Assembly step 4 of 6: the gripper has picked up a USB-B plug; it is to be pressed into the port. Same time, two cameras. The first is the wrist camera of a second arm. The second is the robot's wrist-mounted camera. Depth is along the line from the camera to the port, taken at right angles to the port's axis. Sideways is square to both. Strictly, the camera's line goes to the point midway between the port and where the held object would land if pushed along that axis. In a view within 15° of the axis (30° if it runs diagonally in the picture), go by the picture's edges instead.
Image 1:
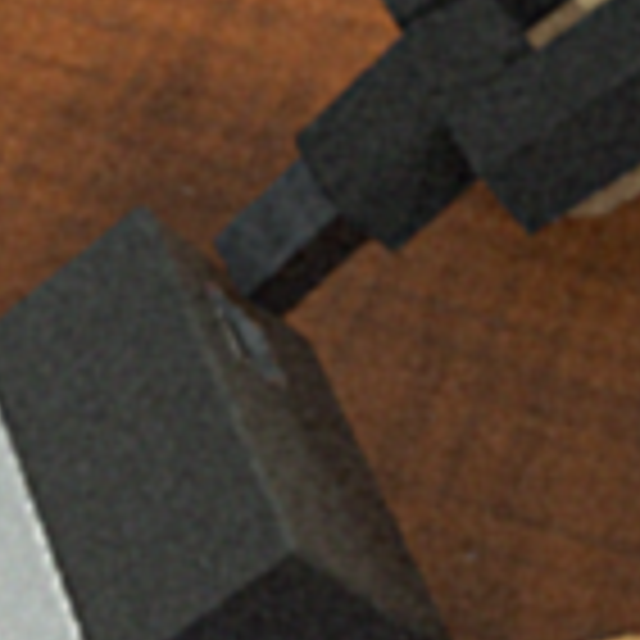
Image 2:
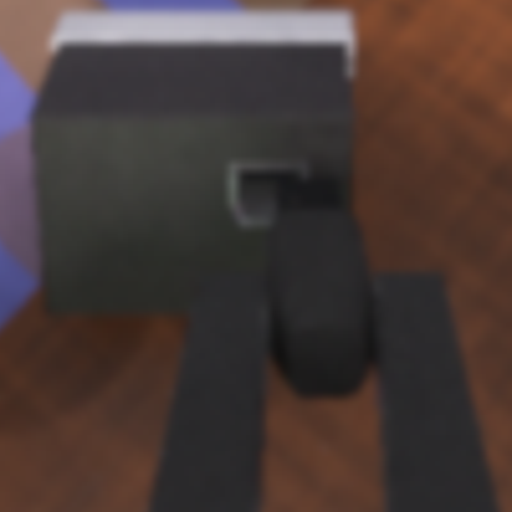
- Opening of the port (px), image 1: (247, 338)
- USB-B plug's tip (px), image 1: (249, 285)
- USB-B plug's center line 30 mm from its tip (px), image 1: (497, 54)
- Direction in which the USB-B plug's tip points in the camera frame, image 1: [-0.70, 0.57, 0.42]
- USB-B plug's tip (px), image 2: (307, 203)
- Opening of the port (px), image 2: (267, 193)
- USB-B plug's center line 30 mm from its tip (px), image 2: (325, 348)
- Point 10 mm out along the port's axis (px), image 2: (266, 239)
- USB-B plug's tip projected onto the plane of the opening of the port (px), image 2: (307, 193)
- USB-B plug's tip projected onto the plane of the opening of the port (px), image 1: (230, 300)

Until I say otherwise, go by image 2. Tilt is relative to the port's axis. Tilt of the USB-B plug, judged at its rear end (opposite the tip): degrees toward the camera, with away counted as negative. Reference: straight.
4°

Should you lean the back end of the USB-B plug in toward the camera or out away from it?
away

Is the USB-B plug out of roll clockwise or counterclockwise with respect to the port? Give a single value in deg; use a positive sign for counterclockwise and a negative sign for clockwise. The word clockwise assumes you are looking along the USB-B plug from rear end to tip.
1

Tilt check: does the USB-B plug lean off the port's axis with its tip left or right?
Left

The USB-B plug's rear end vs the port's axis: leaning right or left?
Right

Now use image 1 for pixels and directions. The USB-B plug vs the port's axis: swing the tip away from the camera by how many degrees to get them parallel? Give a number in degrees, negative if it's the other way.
-1
